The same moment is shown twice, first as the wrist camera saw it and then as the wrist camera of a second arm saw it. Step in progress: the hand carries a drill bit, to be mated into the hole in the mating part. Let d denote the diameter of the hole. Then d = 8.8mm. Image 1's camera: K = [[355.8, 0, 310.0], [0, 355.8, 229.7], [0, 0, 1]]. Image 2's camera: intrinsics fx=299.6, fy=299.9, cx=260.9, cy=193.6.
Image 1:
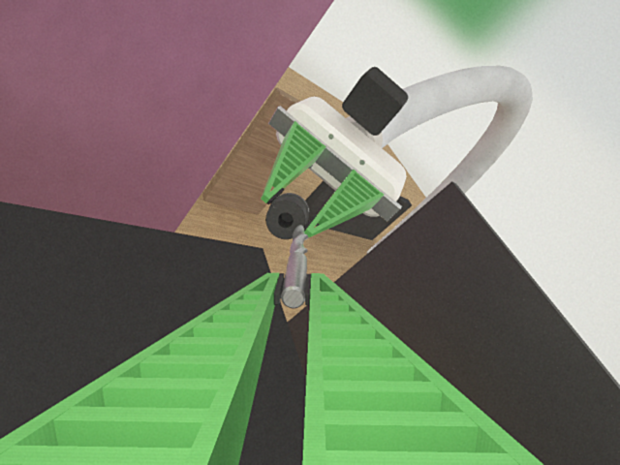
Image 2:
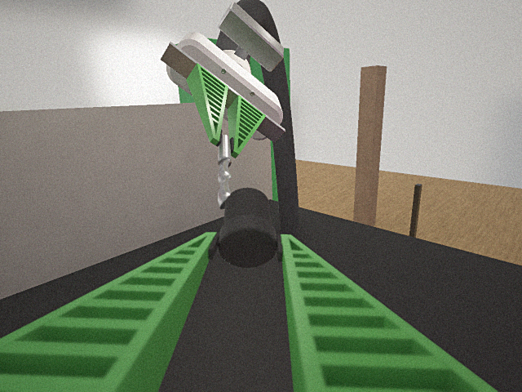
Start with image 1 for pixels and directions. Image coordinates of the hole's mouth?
(285, 220)
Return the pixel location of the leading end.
(301, 231)
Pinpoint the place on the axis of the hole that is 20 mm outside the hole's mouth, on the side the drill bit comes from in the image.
(282, 226)
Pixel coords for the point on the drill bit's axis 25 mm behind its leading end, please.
(299, 246)
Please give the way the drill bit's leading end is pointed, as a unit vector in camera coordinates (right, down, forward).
[0.01, -0.28, 0.96]
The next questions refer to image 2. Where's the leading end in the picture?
(225, 203)
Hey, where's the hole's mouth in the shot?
(247, 204)
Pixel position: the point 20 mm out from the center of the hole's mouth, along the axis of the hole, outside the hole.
(246, 182)
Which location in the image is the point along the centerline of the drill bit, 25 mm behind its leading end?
(225, 178)
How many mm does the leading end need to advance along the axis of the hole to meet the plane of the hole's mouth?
0.5 mm
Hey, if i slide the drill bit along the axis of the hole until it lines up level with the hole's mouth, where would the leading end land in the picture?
(225, 204)
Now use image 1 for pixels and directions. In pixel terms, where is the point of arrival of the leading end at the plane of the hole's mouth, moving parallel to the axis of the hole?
(301, 231)
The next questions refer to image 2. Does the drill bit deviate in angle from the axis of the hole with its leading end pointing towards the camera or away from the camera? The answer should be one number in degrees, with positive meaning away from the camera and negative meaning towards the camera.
-4.0
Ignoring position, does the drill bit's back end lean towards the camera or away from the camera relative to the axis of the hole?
away
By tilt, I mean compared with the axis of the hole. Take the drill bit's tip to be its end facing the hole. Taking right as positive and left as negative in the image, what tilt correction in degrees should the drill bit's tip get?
-3.4°
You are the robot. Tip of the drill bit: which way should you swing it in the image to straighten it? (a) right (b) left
b
